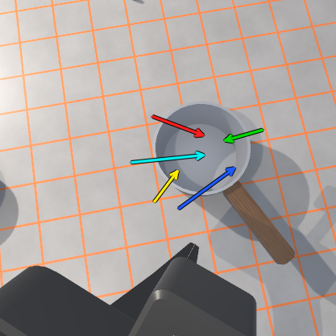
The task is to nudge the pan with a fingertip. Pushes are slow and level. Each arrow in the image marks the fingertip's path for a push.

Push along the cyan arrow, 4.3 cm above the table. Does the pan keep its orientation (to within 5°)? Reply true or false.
true

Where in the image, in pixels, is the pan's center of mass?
[204, 159]

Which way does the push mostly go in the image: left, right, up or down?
right
